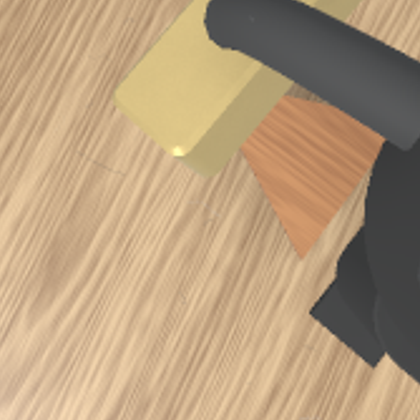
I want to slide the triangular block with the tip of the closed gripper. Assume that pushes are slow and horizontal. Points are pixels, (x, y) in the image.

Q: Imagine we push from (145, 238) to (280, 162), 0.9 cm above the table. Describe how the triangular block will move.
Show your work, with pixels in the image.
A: In the image, it goes mostly right.
The center of mass is at (299, 152).
The push's line passes through the center of mass.
Pushing right, through the center of mass, slides it with almost no turn.
Answer: It slides along with almost no turn.
